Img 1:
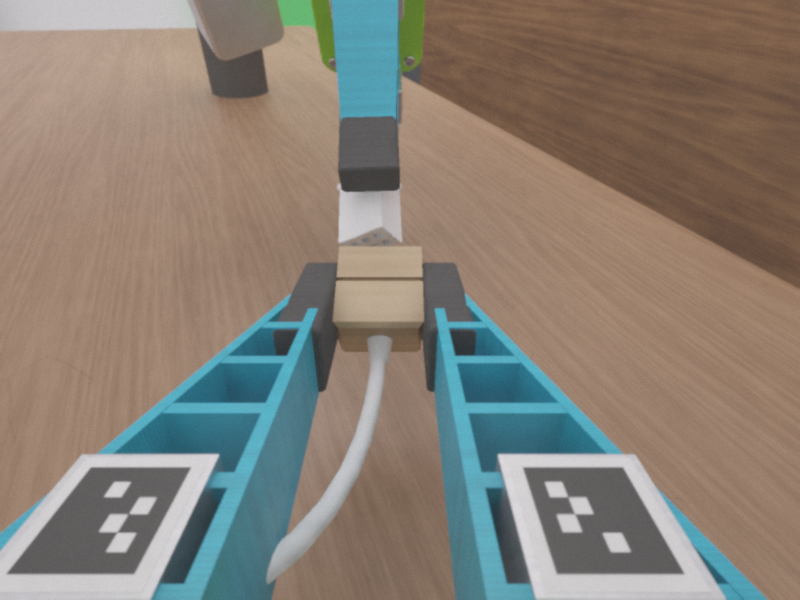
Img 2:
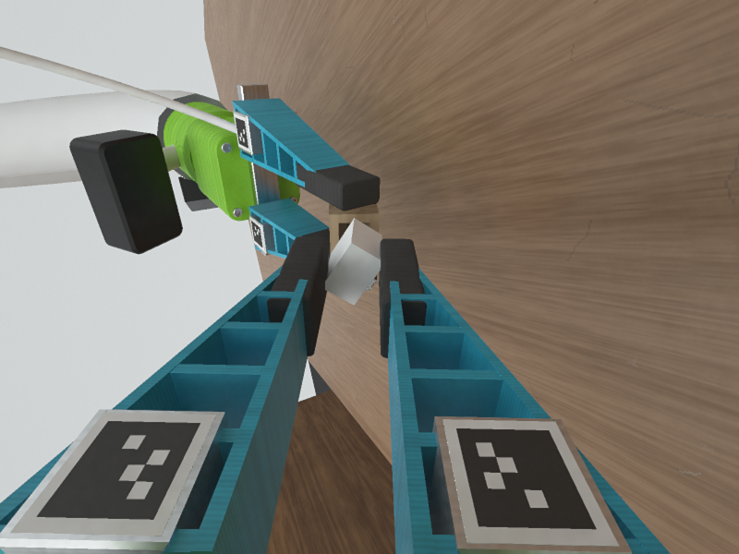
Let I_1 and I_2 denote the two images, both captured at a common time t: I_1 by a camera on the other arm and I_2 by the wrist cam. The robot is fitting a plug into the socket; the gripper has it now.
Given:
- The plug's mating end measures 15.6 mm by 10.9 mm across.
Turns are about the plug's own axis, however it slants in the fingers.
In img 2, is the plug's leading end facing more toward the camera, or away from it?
Away
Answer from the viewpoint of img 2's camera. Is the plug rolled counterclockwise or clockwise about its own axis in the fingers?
Clockwise
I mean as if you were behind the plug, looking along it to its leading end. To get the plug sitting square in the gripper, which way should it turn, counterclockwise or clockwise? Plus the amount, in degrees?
32° counterclockwise
